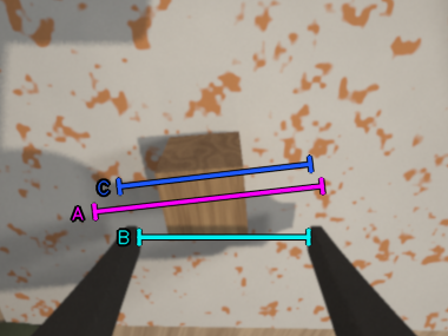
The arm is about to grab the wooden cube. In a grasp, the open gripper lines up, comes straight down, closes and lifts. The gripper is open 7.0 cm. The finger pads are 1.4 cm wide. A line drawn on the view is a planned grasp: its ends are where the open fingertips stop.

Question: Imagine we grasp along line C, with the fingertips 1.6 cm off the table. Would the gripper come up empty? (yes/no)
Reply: no
